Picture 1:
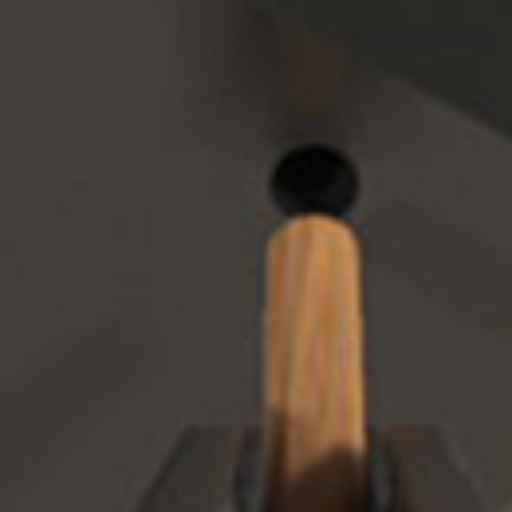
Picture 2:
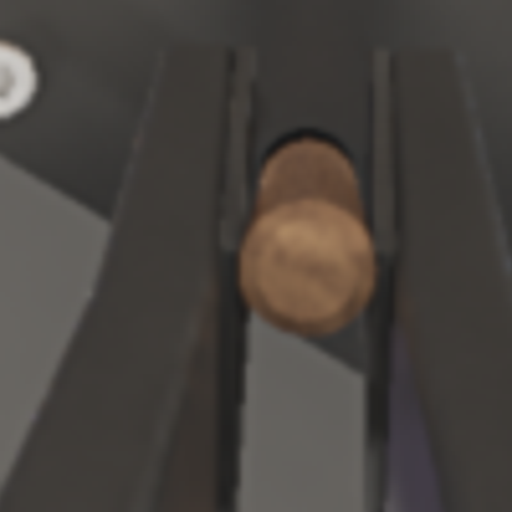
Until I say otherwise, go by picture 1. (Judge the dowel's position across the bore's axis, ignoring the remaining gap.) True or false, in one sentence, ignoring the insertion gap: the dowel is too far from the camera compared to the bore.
True, it is too far from the camera.
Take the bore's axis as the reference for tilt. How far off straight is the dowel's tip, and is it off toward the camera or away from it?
6°, toward the camera
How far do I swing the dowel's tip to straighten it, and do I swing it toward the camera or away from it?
6°, away from the camera
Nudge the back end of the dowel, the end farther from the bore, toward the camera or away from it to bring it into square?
Toward the camera
